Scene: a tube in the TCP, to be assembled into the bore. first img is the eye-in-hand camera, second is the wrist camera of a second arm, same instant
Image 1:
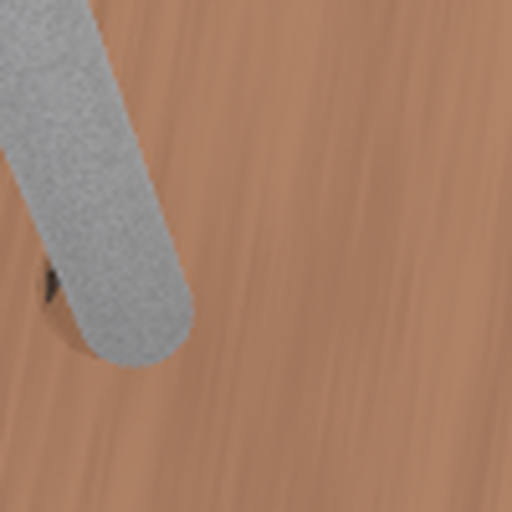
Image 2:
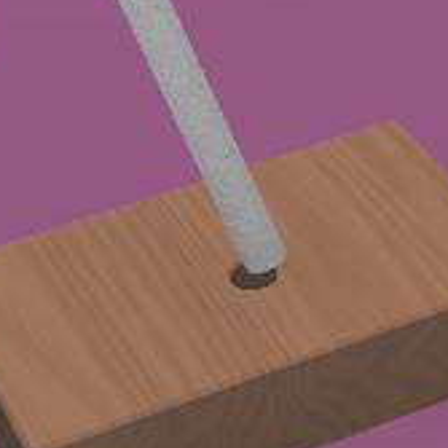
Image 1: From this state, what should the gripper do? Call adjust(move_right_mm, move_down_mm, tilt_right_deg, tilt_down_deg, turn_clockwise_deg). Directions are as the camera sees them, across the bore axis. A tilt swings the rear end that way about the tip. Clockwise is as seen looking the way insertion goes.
adjust(-1.6, -2.1, 10, 17, 0)
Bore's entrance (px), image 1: x=108, y=287
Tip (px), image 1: x=135, y=312
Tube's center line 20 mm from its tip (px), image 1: x=81, y=173
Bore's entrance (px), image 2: x=253, y=273
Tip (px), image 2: x=266, y=260
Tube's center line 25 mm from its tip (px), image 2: x=209, y=140
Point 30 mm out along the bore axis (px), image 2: x=239, y=130
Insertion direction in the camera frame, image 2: [0.07, 0.77, 0.63]
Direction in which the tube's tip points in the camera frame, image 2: [0.38, 0.79, 0.48]
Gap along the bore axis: 3.2 mm
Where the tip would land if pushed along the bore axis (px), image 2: x=267, y=275
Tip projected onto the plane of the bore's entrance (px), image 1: x=134, y=319
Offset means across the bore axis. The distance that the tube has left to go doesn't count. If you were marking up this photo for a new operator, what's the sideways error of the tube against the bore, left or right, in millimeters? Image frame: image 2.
Right, 2.5 mm
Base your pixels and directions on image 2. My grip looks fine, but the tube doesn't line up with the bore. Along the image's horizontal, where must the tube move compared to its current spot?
To the left of it.
